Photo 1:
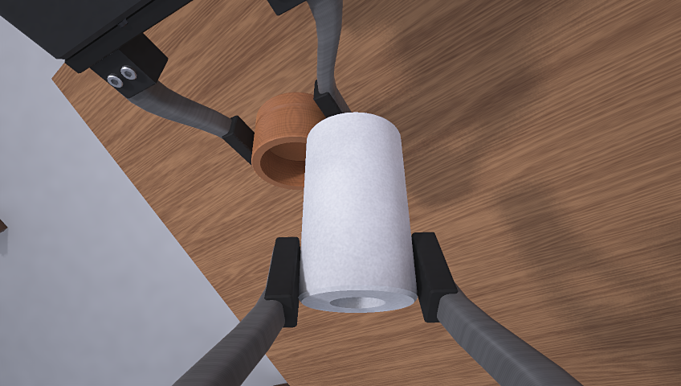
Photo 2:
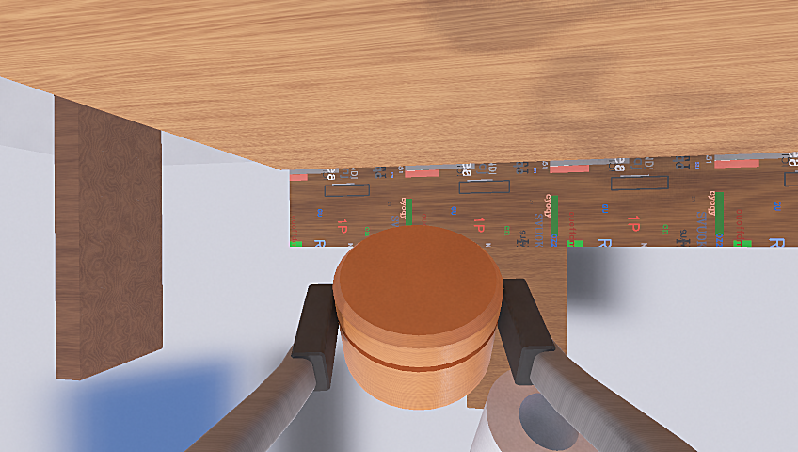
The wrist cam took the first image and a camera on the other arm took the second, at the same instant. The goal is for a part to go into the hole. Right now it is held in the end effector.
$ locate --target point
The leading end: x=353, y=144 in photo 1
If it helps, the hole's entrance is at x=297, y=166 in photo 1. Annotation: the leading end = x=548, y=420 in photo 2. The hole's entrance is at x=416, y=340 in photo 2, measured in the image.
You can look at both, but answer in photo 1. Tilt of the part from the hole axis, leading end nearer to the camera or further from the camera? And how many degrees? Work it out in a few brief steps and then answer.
If it were straight, the part would be seen about 51° from end-on
It's seen about 53° from end-on
Its rear end leans 53 - 51 = 2° further from the camera, so its leading end points nearer to the camera
Answer: 2 degrees nearer
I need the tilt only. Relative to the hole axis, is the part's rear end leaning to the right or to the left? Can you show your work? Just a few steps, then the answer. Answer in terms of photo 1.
Leading end at x=353, y=144
50 mm back along its center line: x=356, y=278
If it were straight, that would be at x=362, y=276
The difference has a component of 5.4 px to the left
At about 3.33 px/mm, that's 5.4 / 3.33 = 1.6 mm
Its rear end leans asin(1.6 / 50) = 2° that way, so its leading end points to the right
Answer: left
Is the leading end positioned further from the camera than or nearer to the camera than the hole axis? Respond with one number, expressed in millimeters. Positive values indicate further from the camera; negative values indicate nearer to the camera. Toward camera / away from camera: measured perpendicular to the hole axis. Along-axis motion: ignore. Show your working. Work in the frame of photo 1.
Photo 1: leading end at x=353, y=144, hole at x=297, y=166
Photo 2: leading end at x=548, y=420, hole at x=416, y=340
Let g be the gap along the axis, d the offset away from photo 1's camera, and s the offset to the right in photo 1
s ≈ 23.3 mm
In photo 1 it looks -8.9 mm out along the axis: 0.81 g + 0.58 d - 0.05 s = -8.9
In photo 2 it looks 20.8 mm out along the axis: 0.6 g - 0.68 d - 0.43 s = 20.8
Solving: g = 14.0 mm, d = -32.9 mm
Answer: -32.9
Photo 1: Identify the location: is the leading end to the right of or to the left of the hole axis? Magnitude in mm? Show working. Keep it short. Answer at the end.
Leading end at x=353, y=144, hole at x=297, y=166
Gap along the axis ≈ 14.3 mm
Pushed straight in, it lands at x=351, y=116
Its miss has a component of 53.8 px to the right
Scale that way ≈ 2.31 px/mm
Offset = 53.8 / 2.31 = 23.3 mm
Answer: 23.3 mm right
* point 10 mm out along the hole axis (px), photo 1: x=297, y=184
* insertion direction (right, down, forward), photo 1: [-0.03, -0.86, 0.51]
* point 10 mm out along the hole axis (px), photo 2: x=416, y=360
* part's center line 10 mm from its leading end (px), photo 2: x=539, y=436
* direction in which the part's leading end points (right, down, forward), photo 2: [0.02, -0.77, -0.64]
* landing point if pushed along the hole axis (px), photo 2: x=559, y=393
